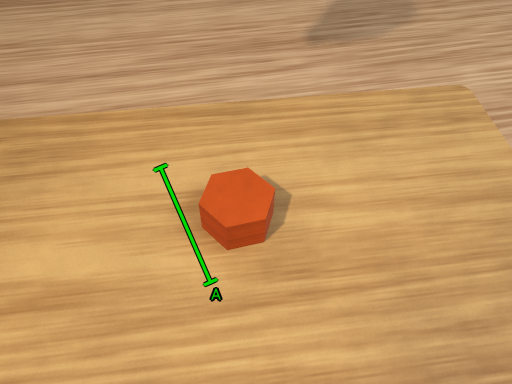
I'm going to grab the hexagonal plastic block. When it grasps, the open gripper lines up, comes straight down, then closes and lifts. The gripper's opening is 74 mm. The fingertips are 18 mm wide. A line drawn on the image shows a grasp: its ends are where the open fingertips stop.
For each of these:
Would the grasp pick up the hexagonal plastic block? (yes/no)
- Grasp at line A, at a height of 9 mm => no
